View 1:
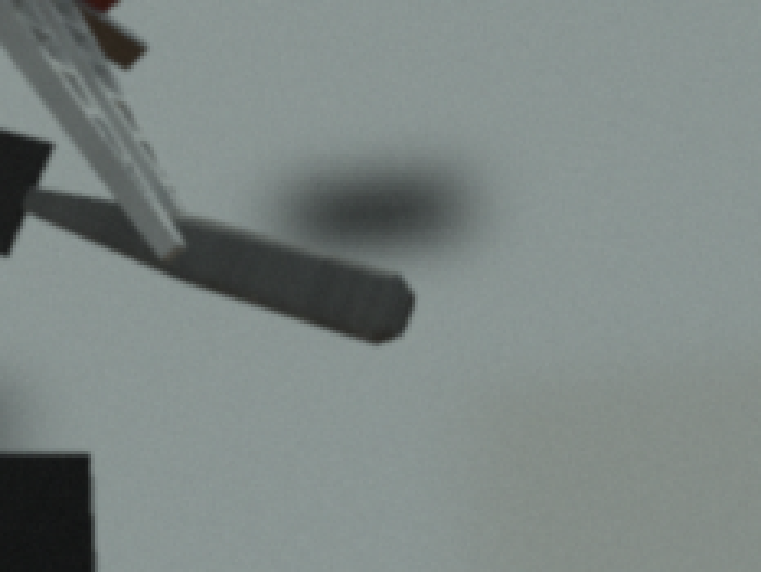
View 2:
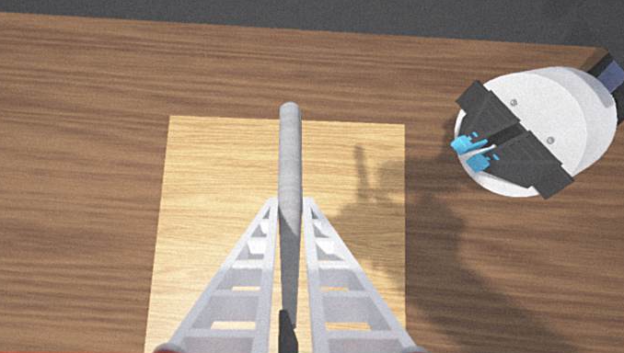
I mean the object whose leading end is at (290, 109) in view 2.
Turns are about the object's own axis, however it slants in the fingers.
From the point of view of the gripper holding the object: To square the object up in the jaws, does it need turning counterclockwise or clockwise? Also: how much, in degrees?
7° clockwise
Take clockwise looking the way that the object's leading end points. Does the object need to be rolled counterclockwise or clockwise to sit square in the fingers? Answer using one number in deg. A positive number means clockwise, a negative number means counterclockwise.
7
